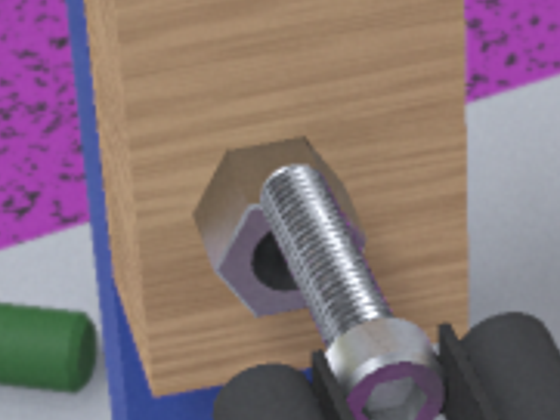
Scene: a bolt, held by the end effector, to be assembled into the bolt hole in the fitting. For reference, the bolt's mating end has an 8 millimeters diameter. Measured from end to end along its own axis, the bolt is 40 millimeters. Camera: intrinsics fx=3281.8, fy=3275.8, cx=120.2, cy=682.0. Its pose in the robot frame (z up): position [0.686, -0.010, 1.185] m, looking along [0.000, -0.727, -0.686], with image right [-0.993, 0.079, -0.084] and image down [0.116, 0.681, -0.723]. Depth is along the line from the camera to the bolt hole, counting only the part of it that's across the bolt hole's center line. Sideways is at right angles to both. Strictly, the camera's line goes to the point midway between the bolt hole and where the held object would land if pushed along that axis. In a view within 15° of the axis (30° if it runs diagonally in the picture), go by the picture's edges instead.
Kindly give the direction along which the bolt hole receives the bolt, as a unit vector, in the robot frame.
[0.12, -0.99, 0.00]
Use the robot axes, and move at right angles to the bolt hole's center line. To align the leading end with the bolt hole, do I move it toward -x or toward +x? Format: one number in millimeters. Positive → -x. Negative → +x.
0
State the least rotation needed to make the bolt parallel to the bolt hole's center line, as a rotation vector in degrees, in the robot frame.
[0, 0, -2]
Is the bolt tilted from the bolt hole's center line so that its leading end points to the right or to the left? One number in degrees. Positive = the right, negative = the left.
-2
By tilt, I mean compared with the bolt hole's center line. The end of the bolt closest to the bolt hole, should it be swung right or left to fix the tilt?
It should be swung right.
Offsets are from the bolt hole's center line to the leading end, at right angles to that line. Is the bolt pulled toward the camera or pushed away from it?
pulled
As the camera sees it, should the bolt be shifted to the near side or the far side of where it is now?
the far side
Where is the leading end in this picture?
[292, 191]
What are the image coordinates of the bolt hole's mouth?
[291, 256]
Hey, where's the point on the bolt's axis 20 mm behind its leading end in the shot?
[341, 293]
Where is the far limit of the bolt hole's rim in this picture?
[304, 287]
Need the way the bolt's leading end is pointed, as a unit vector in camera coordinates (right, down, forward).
[-0.23, -0.66, 0.72]
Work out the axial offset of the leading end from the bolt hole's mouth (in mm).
1
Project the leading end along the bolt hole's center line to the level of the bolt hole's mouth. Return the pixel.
[289, 185]
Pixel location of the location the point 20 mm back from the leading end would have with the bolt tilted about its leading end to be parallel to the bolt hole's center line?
[335, 294]
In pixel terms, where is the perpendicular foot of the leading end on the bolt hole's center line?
[294, 263]
